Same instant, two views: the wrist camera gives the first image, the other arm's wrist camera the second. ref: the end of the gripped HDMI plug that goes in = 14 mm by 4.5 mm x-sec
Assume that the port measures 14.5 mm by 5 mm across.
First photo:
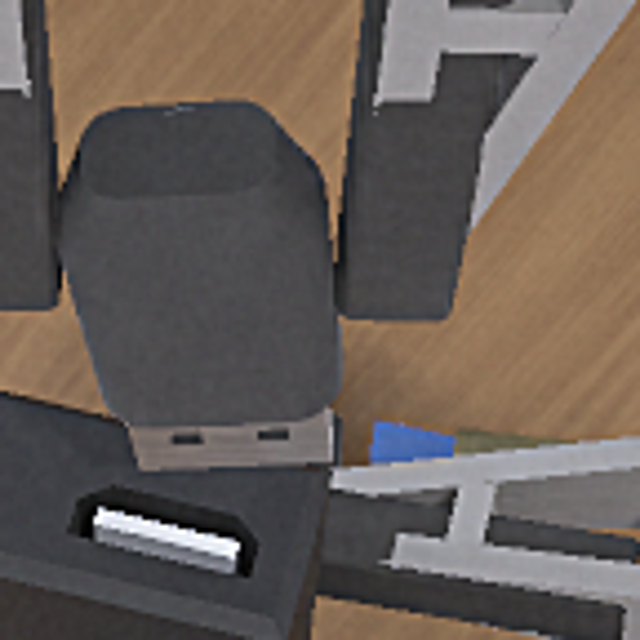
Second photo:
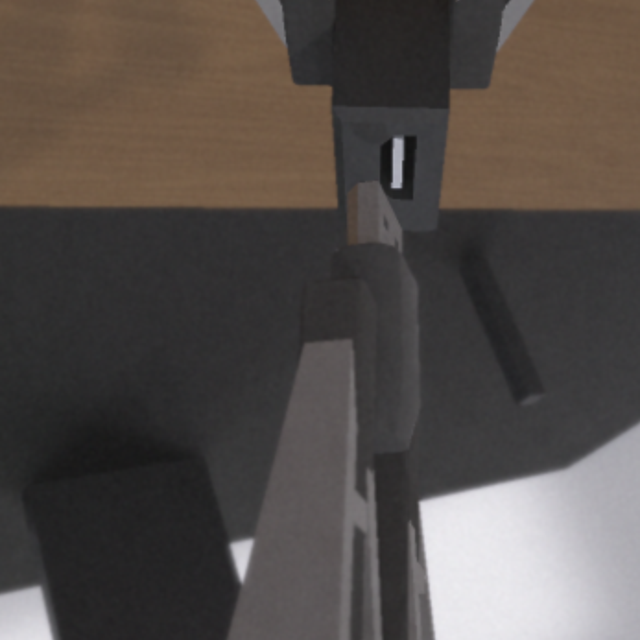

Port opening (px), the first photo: (166, 527)
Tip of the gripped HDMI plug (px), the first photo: (236, 440)
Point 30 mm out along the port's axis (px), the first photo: (165, 294)
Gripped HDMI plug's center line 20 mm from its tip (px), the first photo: (203, 275)
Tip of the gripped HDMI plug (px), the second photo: (374, 206)
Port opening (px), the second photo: (397, 169)
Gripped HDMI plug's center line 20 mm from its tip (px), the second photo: (375, 348)
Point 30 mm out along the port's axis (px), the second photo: (394, 359)
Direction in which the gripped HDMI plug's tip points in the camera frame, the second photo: [-0.01, -0.96, 0.29]
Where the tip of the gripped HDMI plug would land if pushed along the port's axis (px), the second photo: (375, 148)
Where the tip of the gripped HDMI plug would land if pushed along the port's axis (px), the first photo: (233, 507)
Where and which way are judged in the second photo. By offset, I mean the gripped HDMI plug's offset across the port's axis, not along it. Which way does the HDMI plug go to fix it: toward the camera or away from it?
Away from the camera, 4 mm.
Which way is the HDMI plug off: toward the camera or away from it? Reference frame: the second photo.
Toward the camera, 4 mm.
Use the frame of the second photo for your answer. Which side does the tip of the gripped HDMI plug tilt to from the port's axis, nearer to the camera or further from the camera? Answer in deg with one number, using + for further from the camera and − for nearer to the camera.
-7.5
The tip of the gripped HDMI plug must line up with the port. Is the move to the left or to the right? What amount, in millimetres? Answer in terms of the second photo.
3 mm right
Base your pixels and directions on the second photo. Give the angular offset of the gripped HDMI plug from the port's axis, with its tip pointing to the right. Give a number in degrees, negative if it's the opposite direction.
-1.9
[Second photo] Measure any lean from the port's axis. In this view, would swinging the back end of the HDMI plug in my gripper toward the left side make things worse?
No
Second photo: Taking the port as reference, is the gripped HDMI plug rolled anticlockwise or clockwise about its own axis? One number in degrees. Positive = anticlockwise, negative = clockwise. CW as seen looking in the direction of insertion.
13.7
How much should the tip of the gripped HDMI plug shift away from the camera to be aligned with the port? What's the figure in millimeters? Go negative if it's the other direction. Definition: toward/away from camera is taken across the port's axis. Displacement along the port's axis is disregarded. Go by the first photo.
-2
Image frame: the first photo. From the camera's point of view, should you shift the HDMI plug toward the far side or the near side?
The near side
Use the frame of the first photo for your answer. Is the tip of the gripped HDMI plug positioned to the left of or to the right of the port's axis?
Right
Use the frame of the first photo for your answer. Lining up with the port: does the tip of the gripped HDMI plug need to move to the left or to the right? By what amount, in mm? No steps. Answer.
5 mm left
